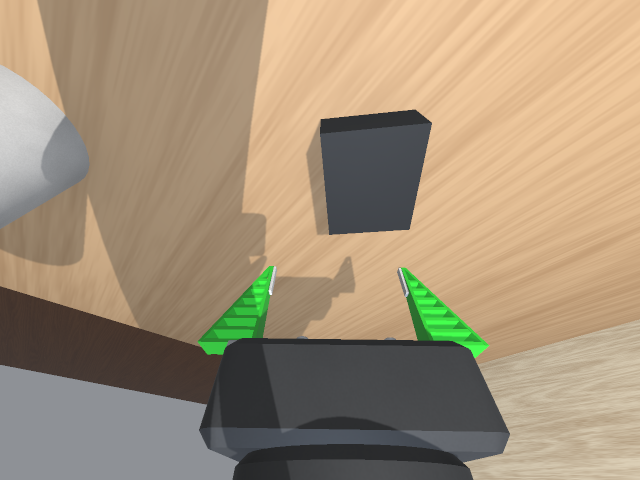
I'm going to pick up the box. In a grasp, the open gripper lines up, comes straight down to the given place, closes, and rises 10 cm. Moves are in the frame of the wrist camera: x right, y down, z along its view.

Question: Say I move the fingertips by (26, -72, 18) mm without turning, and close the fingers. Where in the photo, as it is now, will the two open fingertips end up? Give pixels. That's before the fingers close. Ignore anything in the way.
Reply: (317, 163) and (425, 164)

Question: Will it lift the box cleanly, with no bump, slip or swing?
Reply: Yes
